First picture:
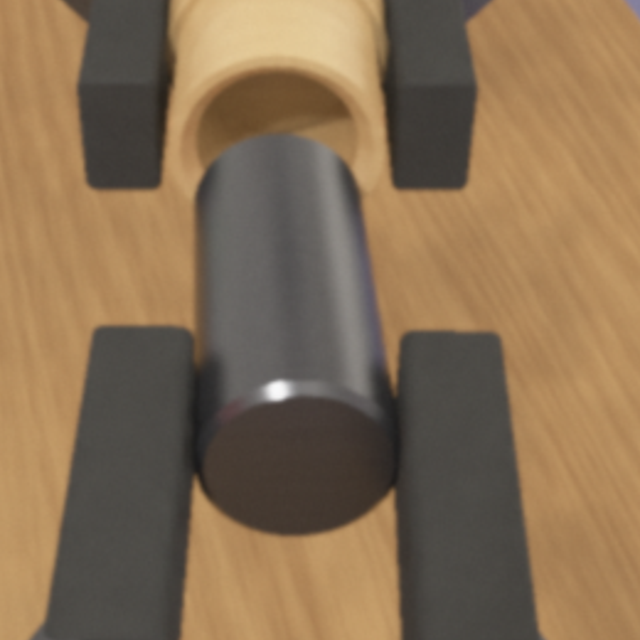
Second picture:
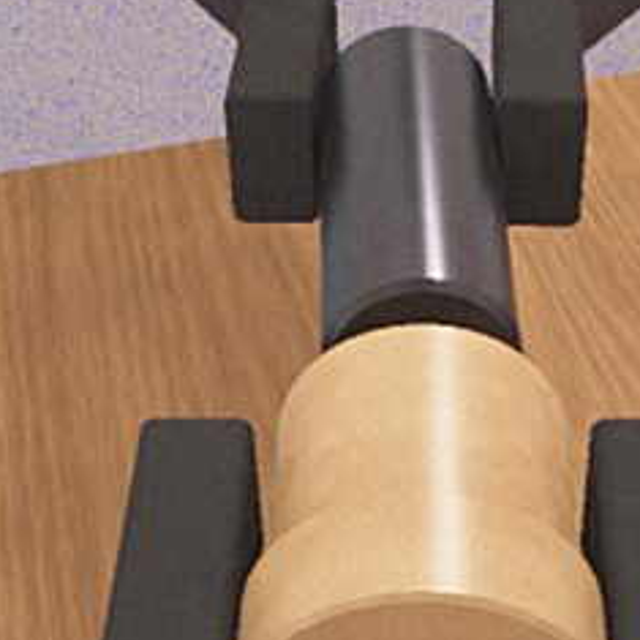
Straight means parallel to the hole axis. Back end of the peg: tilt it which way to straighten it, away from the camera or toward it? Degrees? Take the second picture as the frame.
Away from the camera, 3°
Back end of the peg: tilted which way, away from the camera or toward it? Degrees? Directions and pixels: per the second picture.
Toward the camera, 3°
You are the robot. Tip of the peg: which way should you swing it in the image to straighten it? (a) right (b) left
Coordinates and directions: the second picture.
b
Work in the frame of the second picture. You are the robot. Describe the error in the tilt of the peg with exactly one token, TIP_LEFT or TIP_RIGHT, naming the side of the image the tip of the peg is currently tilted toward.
TIP_RIGHT
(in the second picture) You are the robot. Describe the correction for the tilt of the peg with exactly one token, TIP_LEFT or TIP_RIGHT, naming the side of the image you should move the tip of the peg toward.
TIP_LEFT
